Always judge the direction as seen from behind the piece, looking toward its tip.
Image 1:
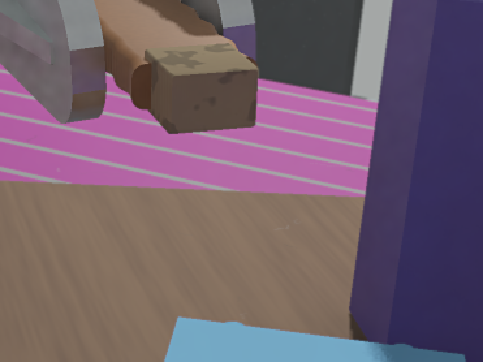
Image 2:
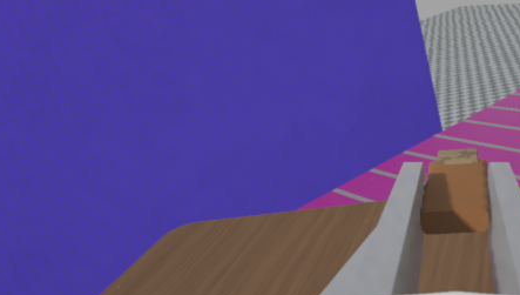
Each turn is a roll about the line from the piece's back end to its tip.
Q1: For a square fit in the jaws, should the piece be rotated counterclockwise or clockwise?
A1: Clockwise
